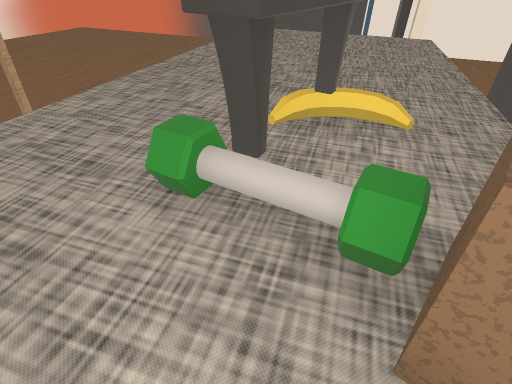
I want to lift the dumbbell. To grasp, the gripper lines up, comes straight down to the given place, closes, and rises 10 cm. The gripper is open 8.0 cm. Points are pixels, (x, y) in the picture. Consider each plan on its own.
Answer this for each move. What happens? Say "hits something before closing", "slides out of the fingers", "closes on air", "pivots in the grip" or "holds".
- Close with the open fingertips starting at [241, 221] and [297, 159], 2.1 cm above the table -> holds
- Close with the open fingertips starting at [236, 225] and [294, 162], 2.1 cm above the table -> holds
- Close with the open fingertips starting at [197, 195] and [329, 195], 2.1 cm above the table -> hits something before closing
